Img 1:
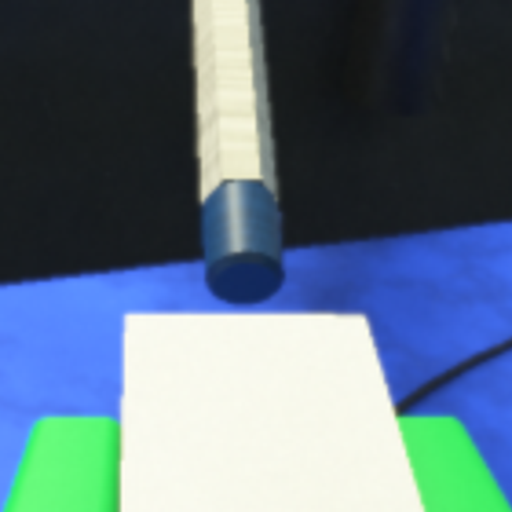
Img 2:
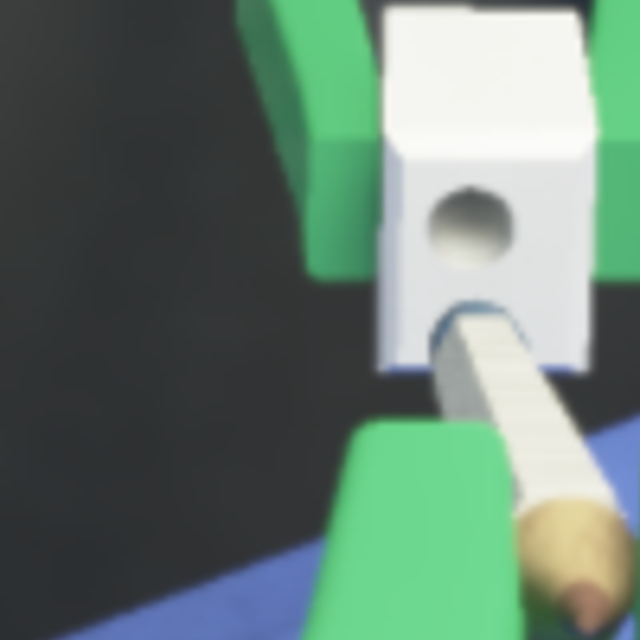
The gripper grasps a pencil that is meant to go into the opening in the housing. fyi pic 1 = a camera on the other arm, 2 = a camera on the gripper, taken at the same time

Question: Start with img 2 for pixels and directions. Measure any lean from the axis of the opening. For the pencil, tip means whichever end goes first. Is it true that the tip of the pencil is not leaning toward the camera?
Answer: Yes
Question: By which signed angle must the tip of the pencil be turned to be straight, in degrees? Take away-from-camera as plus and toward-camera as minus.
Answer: -23°
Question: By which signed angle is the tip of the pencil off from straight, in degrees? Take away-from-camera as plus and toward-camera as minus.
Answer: +23°
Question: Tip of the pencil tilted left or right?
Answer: Left
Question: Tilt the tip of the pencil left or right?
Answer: Right
